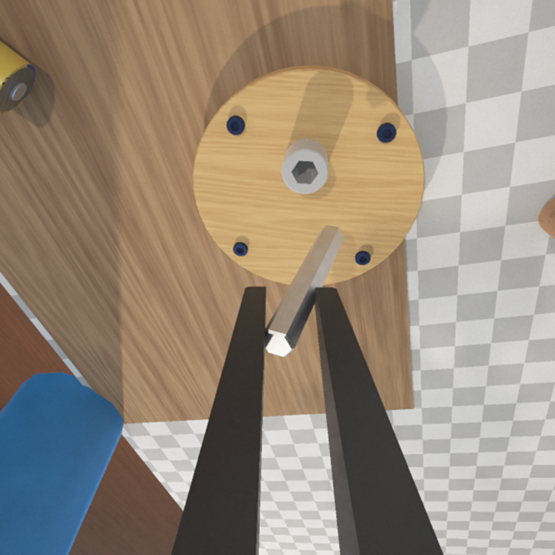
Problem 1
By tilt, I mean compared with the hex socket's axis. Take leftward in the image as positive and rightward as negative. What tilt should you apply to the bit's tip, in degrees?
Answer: 14.9°
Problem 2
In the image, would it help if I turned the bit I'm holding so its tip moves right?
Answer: No
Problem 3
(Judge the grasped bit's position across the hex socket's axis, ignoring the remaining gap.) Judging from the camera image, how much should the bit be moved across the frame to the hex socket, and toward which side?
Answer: 9.8 mm toward the left
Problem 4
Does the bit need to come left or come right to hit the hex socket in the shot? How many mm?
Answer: Left, 9.8 mm
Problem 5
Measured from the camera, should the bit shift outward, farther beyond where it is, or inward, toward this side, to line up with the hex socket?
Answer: Inward
